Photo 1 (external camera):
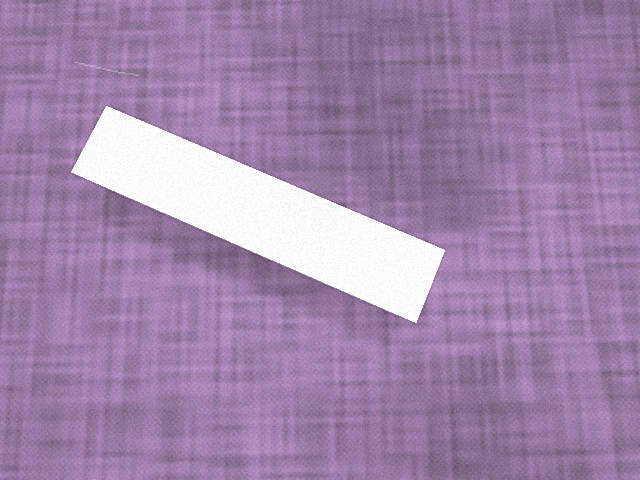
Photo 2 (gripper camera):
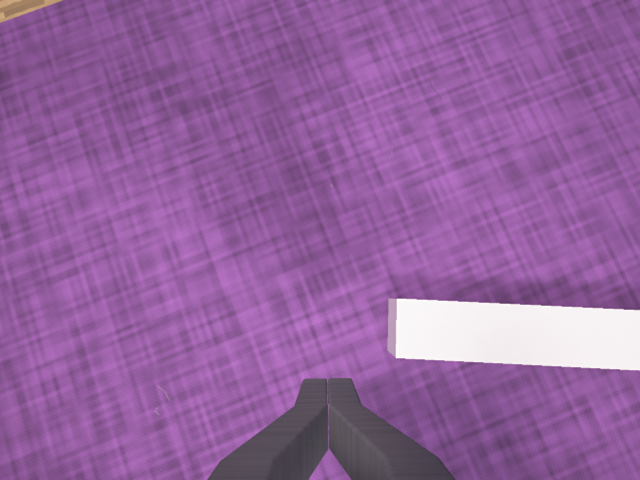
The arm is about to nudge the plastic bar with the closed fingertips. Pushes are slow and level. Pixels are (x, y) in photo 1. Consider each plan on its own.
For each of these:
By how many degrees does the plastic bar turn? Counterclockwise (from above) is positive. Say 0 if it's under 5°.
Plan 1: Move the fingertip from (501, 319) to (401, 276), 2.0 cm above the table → 0
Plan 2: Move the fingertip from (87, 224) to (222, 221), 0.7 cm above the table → -15
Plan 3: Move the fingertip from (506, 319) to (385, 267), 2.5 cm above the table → 0
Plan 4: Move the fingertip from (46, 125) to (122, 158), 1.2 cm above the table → 0
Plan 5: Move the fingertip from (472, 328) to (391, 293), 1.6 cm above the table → 0
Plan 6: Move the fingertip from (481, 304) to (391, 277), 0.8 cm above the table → 0
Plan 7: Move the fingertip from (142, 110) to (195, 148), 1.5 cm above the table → 0
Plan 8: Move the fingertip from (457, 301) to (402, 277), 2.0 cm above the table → 0
